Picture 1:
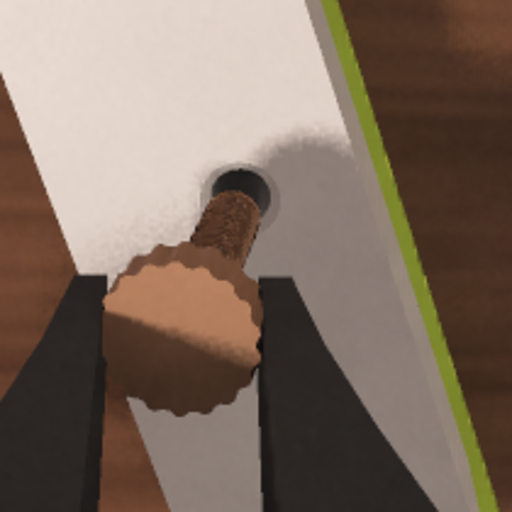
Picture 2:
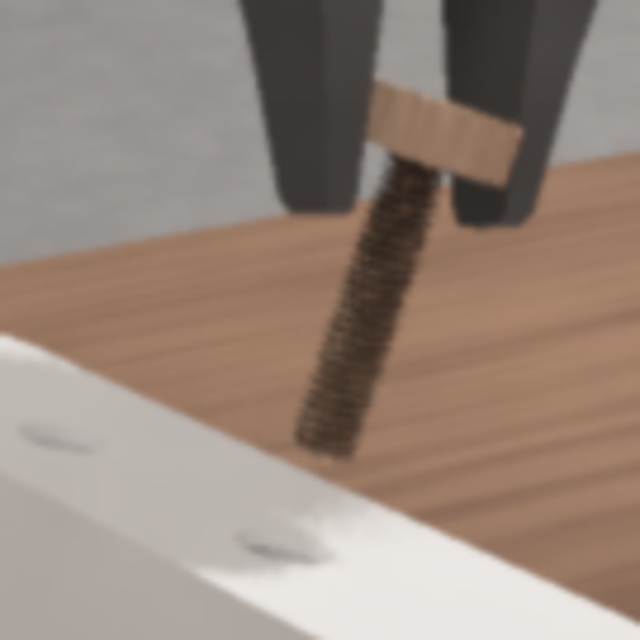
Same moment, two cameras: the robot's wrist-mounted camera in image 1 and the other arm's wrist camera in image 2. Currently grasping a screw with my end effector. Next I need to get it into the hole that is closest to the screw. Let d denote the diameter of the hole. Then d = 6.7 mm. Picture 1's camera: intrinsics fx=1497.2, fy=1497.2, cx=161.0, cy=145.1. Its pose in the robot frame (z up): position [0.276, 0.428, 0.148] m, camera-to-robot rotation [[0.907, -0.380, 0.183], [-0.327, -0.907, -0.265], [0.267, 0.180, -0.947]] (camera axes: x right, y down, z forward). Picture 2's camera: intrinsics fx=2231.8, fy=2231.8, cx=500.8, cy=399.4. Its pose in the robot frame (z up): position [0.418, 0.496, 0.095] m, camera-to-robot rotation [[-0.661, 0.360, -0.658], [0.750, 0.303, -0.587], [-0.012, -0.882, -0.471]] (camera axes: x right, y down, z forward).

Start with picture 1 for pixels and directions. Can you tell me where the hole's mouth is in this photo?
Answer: (240, 200)

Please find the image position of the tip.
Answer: (233, 216)

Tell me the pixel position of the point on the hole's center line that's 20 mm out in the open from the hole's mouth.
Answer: (233, 270)

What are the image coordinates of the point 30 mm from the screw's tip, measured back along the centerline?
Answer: (178, 337)

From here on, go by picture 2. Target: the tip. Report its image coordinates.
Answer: (319, 452)

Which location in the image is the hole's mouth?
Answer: (284, 547)

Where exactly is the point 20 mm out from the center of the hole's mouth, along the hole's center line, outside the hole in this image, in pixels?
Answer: (336, 318)

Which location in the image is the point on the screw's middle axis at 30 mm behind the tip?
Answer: (436, 107)

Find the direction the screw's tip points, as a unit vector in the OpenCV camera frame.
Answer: [-0.33, 0.94, 0.13]

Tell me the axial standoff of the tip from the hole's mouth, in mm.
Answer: 8.9 mm

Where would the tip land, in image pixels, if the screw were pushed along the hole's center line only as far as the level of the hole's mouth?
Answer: (297, 553)

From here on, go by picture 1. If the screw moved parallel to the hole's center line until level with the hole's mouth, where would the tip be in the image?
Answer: (236, 187)

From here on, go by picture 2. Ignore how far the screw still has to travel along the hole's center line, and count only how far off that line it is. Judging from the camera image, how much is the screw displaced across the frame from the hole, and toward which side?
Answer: 1.1 mm toward the right

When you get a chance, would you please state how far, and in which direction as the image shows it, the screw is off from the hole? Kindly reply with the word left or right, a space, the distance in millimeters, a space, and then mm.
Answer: right 1.1 mm

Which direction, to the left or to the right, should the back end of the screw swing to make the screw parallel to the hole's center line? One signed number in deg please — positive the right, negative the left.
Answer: -6

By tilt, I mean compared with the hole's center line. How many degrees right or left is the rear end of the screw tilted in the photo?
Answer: 6° right.

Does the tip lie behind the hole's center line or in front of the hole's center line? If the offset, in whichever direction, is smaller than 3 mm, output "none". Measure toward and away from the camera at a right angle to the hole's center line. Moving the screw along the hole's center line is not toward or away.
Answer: none

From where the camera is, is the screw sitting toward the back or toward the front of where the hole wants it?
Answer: front

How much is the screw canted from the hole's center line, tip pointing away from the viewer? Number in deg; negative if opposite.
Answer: -3

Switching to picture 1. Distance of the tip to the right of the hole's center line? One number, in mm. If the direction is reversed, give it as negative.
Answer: -0.6
